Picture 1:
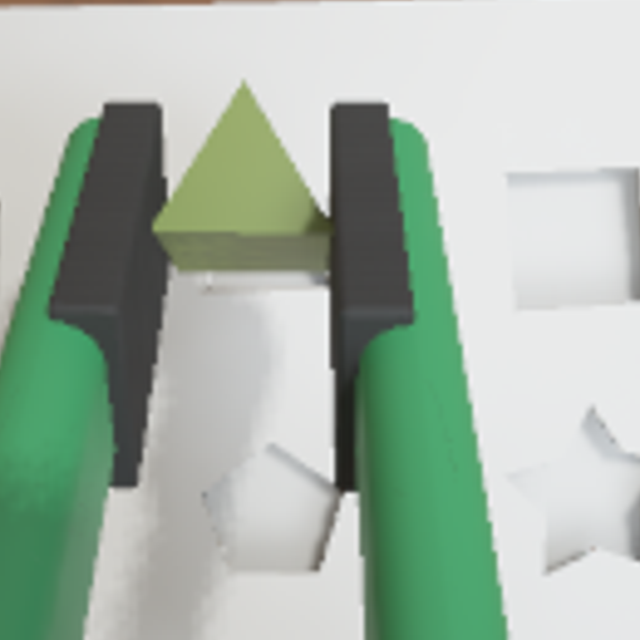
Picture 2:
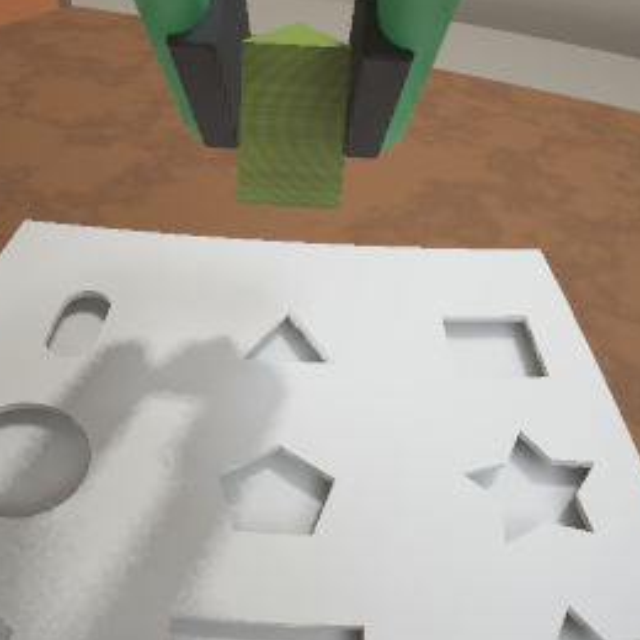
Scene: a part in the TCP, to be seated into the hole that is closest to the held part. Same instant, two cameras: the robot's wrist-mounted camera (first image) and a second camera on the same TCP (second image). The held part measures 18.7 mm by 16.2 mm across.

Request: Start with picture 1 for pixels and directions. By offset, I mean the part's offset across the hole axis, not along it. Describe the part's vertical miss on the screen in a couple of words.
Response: Too far down
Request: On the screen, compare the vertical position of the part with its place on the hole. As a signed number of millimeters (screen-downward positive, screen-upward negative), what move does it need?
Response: -4 mm
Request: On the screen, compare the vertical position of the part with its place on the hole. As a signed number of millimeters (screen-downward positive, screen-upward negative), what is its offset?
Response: +4 mm
